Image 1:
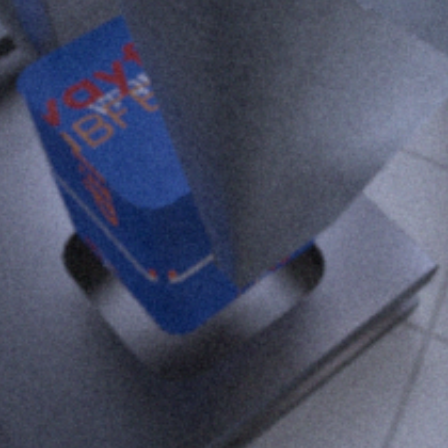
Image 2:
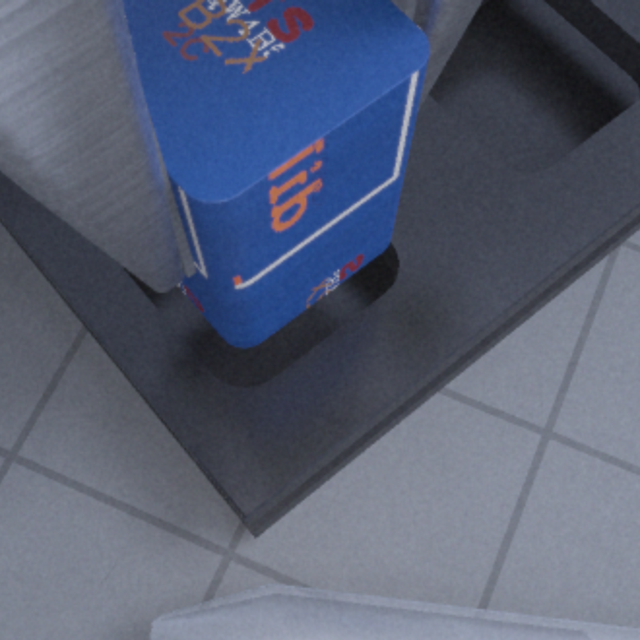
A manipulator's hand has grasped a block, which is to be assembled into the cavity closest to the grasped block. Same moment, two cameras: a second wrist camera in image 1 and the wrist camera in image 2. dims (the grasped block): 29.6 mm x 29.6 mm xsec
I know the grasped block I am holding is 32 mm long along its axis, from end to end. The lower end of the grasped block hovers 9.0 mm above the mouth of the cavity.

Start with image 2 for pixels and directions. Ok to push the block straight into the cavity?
Yes. It's lined up and straight, so slide it straight in.
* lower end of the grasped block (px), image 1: (192, 223)
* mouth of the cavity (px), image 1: (191, 255)
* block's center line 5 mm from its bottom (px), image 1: (190, 205)
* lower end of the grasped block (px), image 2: (257, 225)
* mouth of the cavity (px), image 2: (257, 254)
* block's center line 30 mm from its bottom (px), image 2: (237, 49)
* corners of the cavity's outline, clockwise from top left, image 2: (100, 241), (275, 121), (417, 268), (238, 405)
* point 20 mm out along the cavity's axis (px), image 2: (246, 169)
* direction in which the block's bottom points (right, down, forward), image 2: [0.00, 0.25, 0.97]
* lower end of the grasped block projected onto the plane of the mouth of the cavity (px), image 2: (262, 259)
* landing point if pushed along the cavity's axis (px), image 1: (195, 252)
